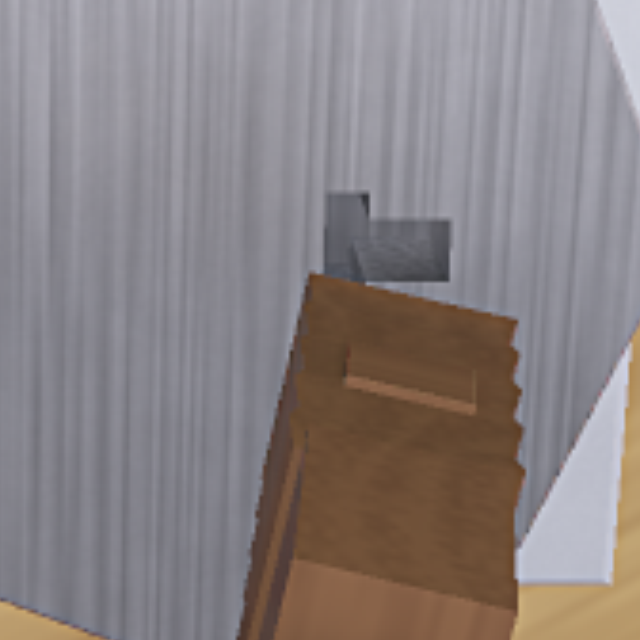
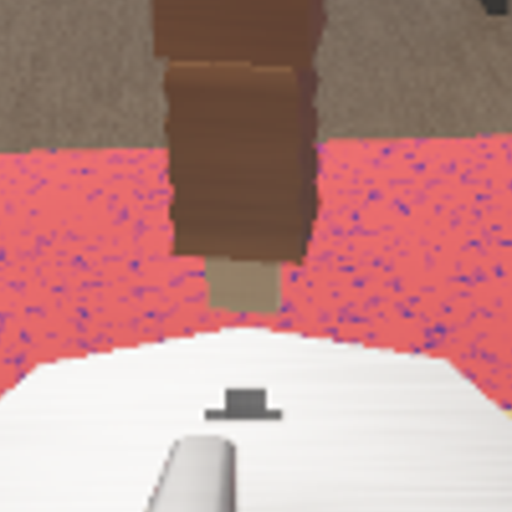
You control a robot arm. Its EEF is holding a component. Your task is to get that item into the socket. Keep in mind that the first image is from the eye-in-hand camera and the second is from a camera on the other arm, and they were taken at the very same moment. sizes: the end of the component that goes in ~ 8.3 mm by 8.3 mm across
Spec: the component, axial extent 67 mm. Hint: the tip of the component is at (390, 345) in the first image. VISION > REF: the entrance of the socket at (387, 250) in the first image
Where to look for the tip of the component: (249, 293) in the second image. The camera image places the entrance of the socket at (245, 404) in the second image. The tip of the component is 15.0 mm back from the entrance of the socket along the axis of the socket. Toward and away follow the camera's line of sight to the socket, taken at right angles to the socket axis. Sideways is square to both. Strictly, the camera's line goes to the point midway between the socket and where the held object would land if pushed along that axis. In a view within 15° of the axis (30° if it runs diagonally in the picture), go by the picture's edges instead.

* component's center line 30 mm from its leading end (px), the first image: (378, 556)
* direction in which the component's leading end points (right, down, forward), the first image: [0.17, -0.30, 0.94]
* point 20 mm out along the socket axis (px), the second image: (241, 246)
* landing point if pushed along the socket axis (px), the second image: (251, 411)
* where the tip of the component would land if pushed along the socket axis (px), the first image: (360, 260)
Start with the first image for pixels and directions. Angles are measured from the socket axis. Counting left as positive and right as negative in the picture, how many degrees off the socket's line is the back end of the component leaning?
9.1°
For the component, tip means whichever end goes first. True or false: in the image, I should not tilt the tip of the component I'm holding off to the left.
False
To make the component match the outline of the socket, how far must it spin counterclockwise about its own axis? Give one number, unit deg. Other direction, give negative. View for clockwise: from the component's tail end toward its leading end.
9.9
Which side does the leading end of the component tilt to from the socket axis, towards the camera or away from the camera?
away
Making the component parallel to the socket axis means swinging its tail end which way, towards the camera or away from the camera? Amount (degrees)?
away, 3.8°
